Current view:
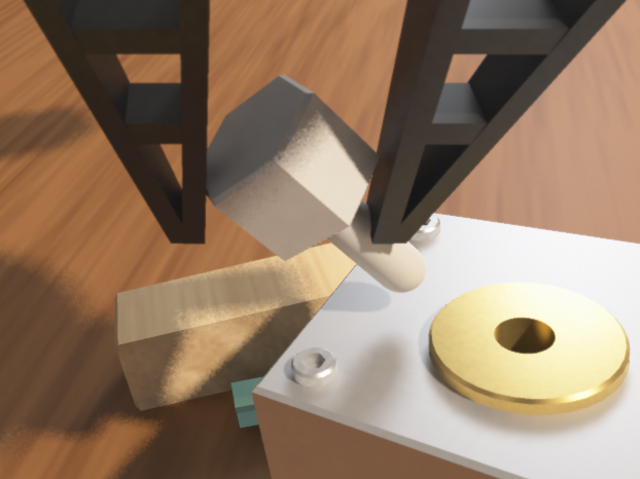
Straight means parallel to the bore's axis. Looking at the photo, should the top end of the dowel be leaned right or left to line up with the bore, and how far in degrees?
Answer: Right, 31°
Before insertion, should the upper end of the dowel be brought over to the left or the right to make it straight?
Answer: right
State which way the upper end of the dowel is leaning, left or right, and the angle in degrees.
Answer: Left, 31 degrees
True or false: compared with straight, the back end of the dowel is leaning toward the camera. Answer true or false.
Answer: true
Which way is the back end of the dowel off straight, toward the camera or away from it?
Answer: Toward the camera, by 17°.
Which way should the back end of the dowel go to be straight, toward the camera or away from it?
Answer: Away from the camera, by 17°.
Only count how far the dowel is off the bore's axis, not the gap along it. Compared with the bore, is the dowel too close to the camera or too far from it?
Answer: Too far
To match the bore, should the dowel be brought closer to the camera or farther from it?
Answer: Closer
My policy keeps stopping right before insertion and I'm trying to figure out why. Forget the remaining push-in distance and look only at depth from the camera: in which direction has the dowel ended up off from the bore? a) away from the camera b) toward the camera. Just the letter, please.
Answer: a
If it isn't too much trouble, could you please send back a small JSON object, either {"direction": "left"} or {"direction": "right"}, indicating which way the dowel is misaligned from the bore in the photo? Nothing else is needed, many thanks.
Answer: {"direction": "left"}
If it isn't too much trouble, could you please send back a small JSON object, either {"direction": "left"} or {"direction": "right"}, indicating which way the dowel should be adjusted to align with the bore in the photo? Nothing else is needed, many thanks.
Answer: {"direction": "right"}
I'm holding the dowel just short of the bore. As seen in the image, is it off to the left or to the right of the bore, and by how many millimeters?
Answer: To the left, 11.7 mm
